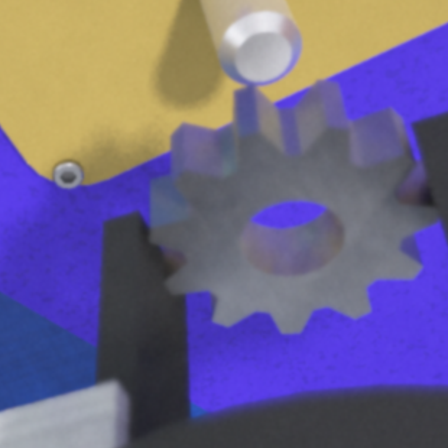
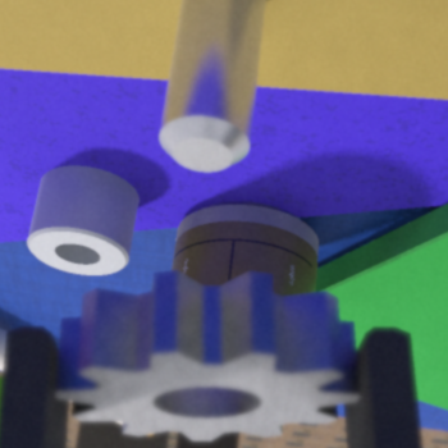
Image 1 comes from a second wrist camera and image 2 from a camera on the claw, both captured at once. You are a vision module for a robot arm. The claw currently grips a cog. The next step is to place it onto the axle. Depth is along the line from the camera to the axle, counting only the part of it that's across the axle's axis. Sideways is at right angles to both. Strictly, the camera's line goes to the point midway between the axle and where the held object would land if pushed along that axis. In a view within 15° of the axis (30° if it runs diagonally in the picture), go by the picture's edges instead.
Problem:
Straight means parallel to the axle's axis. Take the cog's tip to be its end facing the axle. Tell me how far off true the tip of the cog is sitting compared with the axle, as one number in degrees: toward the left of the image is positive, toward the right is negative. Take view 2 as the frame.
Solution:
7°
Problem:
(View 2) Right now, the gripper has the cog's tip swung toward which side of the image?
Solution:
Left
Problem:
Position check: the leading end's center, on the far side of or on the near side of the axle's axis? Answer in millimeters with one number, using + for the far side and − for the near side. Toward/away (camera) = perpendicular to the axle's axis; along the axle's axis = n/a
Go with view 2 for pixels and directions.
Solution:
-3.2
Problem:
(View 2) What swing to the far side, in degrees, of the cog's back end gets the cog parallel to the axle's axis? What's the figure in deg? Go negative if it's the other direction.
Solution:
1
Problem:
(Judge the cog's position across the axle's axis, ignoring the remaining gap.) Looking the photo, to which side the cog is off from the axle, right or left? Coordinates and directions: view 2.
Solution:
Right
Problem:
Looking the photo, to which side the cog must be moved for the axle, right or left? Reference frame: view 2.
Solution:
Left
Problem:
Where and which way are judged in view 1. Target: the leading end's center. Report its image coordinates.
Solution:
(285, 192)
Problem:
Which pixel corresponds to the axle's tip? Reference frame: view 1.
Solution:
(263, 57)
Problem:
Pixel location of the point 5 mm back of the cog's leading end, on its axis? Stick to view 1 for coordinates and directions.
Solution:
(289, 219)
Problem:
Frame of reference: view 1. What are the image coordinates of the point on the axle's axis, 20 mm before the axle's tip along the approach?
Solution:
(294, 137)
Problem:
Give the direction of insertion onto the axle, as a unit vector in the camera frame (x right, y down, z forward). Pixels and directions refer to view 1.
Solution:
[-0.11, -0.65, 0.75]
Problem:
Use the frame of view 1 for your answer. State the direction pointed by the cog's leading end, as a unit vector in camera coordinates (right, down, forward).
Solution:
[0.00, -0.70, 0.72]
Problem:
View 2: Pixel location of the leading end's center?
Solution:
(206, 331)
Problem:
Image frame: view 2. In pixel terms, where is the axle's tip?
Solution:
(202, 155)
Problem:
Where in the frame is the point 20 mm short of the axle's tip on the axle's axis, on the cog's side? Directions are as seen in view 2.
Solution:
(183, 293)
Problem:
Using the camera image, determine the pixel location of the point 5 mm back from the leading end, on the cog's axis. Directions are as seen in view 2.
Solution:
(206, 372)
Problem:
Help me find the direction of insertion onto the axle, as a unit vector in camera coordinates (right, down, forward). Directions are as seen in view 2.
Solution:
[0.13, -0.91, 0.39]
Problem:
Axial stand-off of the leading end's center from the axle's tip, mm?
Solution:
25.8 mm
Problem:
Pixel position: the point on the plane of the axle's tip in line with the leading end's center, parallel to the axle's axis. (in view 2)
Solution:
(230, 145)
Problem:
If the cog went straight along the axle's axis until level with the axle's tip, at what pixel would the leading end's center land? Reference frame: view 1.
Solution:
(247, 83)
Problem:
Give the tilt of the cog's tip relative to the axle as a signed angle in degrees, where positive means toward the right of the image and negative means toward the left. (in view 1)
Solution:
+7°
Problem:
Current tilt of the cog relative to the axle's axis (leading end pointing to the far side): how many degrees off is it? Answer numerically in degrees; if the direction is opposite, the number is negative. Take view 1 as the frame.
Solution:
-1
